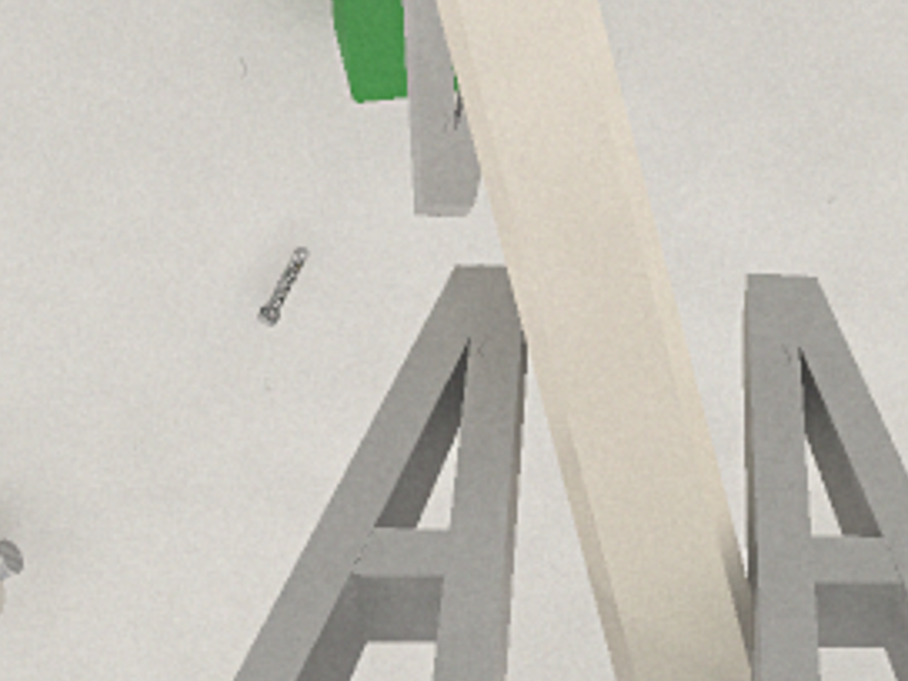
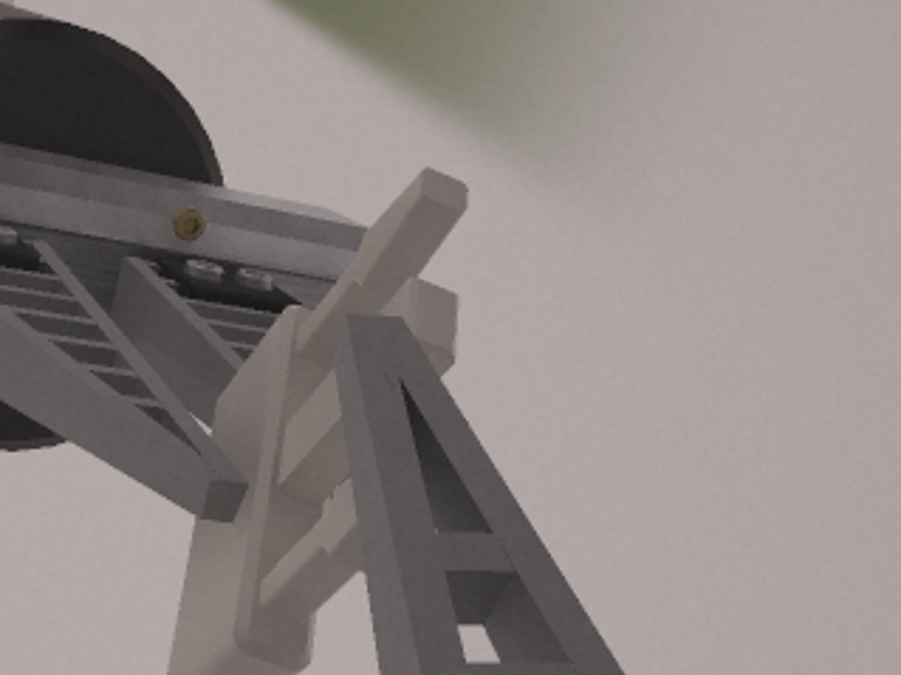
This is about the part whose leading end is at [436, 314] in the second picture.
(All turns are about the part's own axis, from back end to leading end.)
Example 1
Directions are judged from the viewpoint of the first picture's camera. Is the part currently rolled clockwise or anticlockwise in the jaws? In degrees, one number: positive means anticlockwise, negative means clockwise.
16
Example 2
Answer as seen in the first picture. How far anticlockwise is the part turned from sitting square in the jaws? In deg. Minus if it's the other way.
16
